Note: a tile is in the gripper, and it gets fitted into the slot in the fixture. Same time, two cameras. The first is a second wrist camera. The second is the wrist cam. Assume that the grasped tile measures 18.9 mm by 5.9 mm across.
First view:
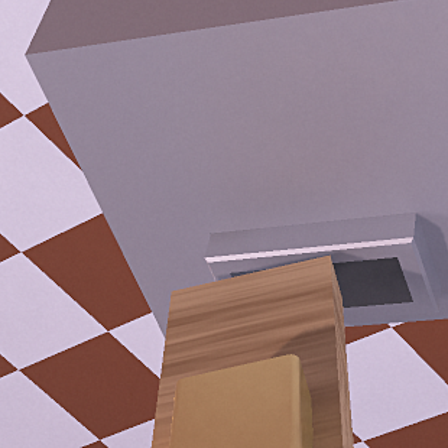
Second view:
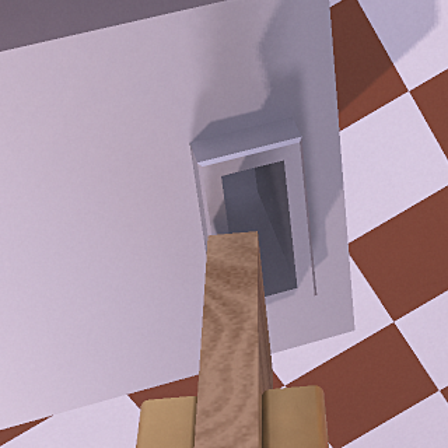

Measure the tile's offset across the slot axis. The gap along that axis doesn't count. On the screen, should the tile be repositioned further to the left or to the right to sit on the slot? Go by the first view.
It should be repositioned further to the right.

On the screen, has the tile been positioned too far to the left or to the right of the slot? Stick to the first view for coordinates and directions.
It has been positioned too far to the left.

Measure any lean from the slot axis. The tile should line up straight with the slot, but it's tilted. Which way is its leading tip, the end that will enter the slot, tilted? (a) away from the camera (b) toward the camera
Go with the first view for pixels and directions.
a

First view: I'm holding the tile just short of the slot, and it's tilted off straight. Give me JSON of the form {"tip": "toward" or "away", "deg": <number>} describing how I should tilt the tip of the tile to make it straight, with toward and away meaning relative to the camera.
{"tip": "toward", "deg": 18}

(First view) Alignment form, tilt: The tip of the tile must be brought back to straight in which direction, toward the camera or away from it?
The tip must be brought back 18° toward the camera.

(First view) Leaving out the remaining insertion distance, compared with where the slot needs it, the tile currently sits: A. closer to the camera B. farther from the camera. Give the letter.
A

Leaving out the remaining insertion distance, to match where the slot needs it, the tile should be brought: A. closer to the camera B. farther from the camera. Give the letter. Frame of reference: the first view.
B

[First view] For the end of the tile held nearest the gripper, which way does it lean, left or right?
right
